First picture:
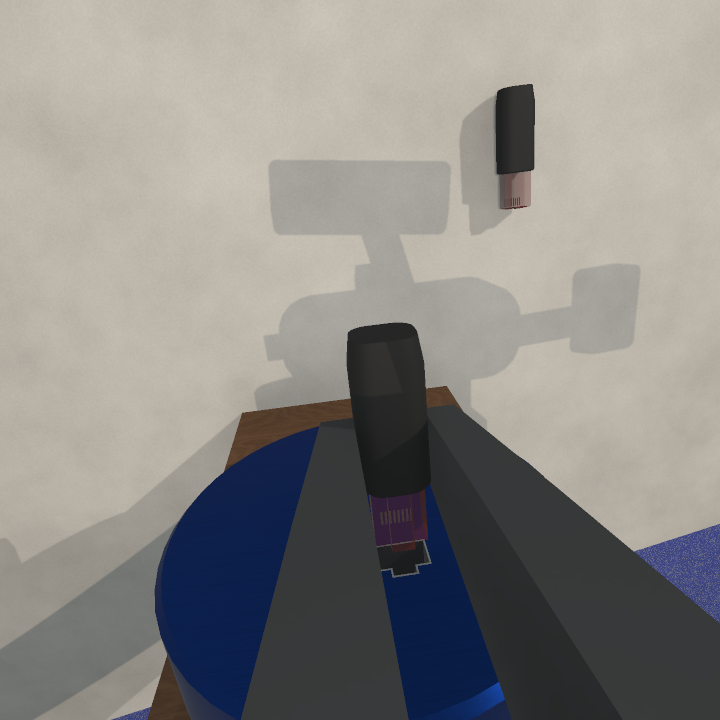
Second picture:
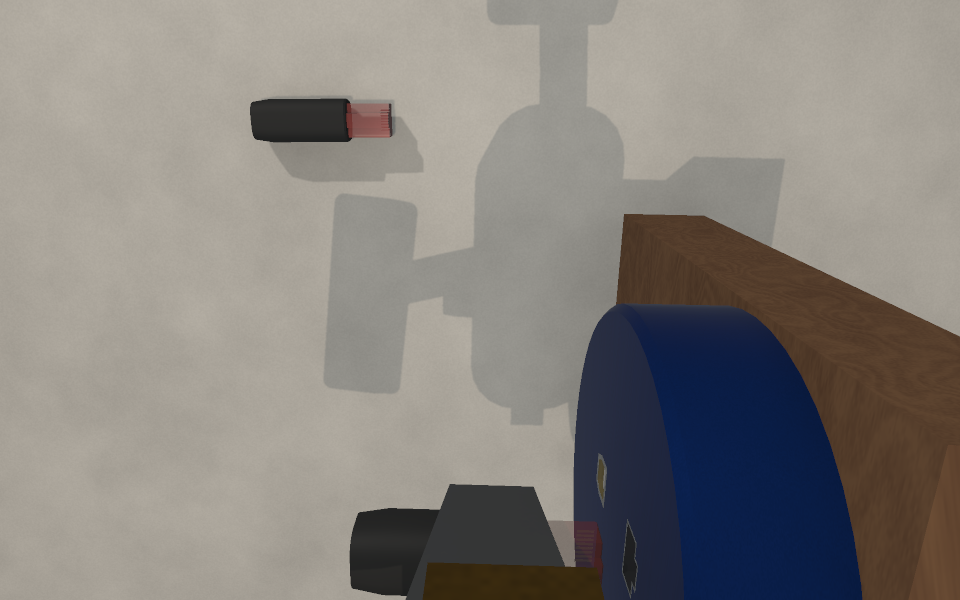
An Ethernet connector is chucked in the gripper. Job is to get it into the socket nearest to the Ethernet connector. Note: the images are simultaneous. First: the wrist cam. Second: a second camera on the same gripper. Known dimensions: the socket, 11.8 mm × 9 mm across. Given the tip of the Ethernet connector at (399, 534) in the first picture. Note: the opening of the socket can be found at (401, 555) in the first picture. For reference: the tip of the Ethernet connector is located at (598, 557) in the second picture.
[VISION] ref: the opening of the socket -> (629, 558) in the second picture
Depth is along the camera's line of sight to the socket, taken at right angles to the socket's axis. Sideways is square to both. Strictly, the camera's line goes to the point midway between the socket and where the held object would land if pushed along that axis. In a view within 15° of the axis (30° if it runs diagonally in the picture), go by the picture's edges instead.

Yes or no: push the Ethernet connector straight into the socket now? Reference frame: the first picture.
Yes. It's lined up and straight, so guide it straight in.

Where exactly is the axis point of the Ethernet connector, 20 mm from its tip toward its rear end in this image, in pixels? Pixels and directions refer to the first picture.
(393, 458)

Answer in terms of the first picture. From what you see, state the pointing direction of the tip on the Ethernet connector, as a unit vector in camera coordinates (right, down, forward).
[0.10, 0.94, 0.34]

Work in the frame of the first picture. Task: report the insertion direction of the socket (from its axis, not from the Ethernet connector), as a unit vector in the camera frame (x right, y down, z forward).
[0.10, 0.93, 0.36]

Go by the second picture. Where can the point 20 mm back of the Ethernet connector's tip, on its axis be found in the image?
(497, 554)

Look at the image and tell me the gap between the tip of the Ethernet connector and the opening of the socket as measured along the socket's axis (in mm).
6.2

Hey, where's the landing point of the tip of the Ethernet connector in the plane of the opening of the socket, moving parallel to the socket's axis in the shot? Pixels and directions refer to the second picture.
(629, 557)

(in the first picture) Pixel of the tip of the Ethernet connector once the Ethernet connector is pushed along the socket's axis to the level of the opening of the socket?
(401, 555)
